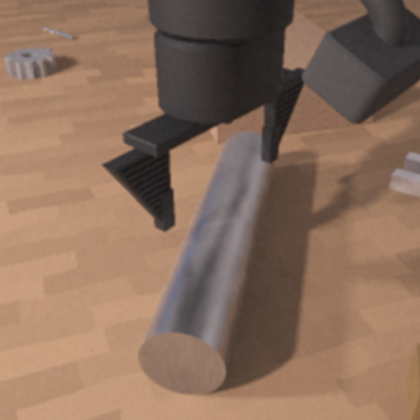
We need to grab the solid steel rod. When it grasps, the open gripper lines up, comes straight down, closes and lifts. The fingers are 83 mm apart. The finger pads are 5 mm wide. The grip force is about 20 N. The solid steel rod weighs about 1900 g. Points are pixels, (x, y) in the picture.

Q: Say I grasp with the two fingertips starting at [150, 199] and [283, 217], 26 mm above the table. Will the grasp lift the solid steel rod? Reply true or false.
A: false
